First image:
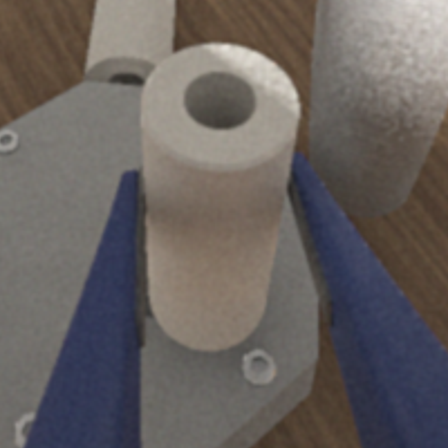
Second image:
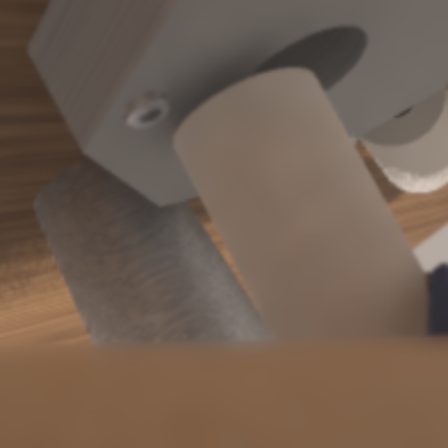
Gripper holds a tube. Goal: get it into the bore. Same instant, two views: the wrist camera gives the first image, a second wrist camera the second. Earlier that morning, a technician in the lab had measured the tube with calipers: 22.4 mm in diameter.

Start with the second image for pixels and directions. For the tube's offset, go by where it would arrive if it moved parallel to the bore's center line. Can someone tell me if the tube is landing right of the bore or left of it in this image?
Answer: It's landing left of it.
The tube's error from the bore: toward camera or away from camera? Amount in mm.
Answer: Toward camera, 6.7 mm.
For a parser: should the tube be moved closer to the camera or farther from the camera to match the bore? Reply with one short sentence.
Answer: It should be moved farther from the camera.
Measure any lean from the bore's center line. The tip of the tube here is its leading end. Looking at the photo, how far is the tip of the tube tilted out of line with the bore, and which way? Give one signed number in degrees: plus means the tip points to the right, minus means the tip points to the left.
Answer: 2°
